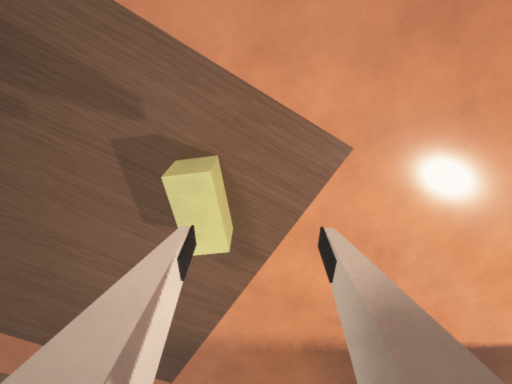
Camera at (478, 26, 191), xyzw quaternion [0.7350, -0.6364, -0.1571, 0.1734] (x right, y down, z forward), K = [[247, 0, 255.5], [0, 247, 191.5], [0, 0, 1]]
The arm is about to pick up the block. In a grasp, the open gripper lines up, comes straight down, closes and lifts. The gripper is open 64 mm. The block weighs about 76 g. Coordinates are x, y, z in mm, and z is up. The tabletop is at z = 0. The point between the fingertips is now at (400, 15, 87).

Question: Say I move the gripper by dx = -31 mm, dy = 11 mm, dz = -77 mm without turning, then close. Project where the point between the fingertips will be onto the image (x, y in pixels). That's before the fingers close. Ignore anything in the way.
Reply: (239, 207)

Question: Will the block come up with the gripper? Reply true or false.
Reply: false
